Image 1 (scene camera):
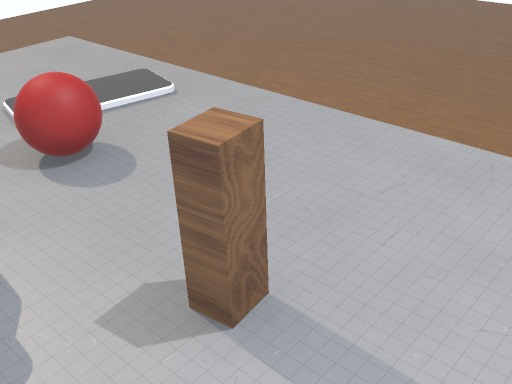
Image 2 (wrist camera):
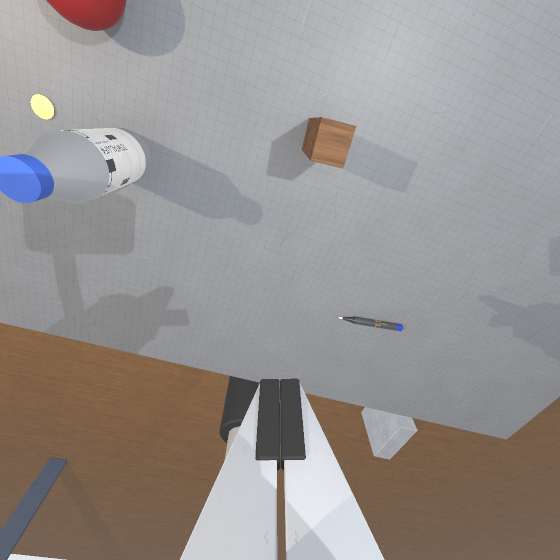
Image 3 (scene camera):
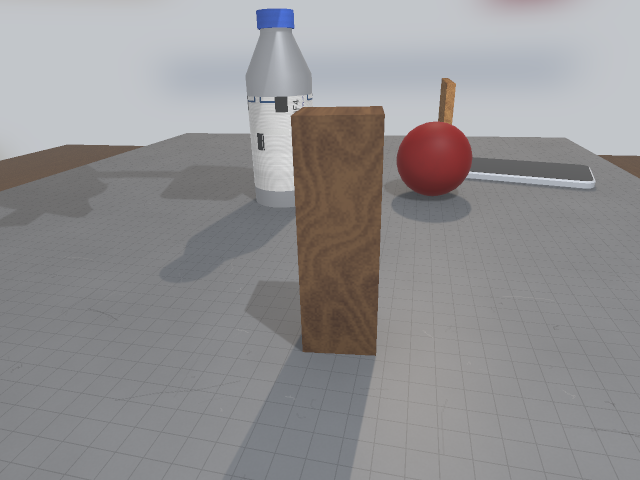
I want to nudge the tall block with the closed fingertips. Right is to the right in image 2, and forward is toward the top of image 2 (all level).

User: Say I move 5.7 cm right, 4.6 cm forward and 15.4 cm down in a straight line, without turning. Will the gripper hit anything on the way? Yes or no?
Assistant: No
